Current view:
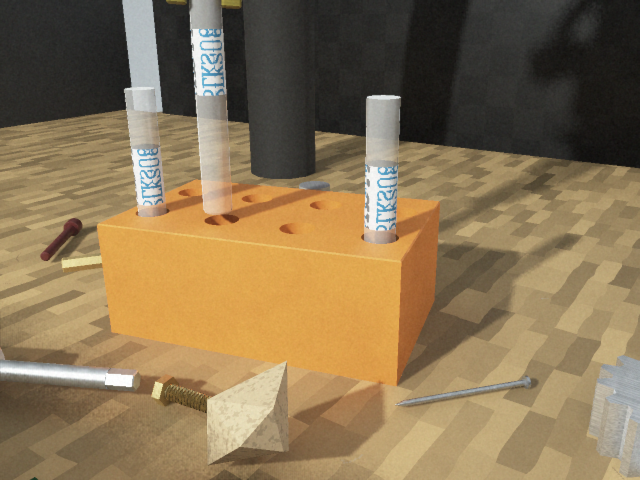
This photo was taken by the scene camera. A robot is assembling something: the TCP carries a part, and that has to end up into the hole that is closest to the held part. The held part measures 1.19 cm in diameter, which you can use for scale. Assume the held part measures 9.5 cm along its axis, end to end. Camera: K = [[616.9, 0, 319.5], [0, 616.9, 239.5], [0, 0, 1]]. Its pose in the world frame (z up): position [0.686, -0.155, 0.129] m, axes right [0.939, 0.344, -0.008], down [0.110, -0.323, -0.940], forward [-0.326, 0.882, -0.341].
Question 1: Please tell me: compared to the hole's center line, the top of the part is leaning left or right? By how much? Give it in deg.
right, 0.3°
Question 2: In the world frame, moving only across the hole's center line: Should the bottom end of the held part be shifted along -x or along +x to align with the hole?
+x
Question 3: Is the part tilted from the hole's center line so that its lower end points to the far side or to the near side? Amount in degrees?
far side, 0.3°
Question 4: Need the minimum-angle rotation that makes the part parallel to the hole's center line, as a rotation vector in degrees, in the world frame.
[0, 0, 0]
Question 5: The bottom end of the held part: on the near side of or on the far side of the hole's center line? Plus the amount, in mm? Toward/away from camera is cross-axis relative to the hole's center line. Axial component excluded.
0 mm
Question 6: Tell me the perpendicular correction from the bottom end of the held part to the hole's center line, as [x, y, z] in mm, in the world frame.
[1.1, 0.6, 0.0]
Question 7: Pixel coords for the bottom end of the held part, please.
[218, 211]
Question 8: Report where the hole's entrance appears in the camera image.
[221, 219]
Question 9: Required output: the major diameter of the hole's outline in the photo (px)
35 px
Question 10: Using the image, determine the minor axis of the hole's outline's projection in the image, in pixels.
11 px
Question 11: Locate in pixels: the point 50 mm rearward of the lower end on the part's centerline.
[210, 87]
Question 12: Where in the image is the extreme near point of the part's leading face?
[218, 214]
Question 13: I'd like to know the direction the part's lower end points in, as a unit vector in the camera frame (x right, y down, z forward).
[0.00, 0.94, 0.34]
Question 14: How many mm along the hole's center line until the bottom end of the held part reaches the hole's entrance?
4 mm
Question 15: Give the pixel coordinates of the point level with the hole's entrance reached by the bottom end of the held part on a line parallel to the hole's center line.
[218, 220]
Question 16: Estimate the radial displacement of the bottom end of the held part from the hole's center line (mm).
1 mm
